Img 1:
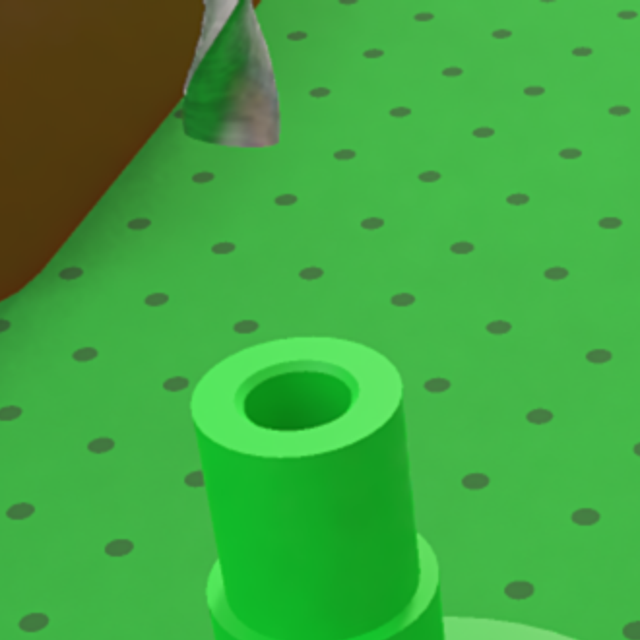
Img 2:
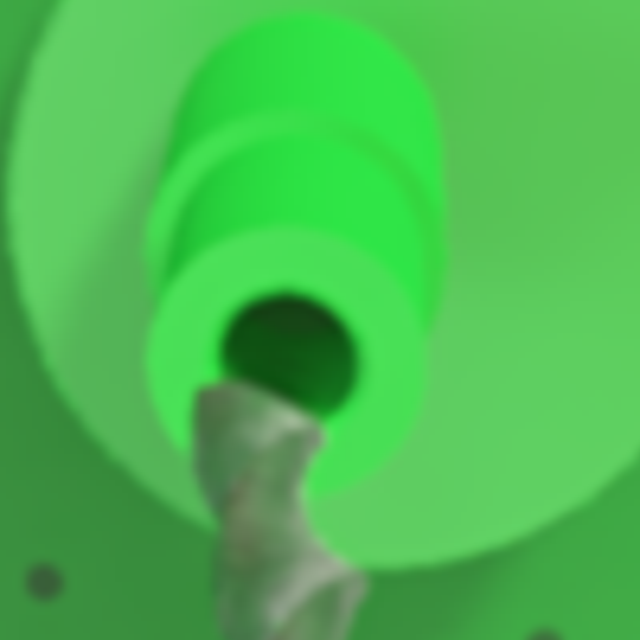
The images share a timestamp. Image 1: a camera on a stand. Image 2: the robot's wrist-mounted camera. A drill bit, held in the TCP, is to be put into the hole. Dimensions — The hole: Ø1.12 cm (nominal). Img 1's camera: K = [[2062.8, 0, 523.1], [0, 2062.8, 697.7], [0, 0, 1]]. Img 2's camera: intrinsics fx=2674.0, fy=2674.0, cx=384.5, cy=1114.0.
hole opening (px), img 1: x=296, y=394
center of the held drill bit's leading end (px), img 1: x=231, y=136
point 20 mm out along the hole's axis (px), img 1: x=272, y=220
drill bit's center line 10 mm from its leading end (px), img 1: x=228, y=34
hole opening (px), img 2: x=287, y=367
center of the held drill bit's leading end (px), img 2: x=253, y=421
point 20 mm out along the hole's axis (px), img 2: x=279, y=467
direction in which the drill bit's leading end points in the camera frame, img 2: [-0.12, -0.58, 0.81]
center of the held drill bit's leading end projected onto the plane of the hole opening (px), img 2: x=267, y=292
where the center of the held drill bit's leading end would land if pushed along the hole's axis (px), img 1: x=266, y=369
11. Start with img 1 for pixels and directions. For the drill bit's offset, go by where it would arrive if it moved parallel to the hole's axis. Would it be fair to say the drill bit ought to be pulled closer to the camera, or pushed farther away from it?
pulled
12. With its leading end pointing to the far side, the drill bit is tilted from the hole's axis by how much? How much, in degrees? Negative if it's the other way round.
-1.7
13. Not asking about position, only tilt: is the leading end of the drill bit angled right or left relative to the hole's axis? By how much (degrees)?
6.6 degrees left
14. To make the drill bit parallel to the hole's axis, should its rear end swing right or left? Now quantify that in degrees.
6.6 degrees left
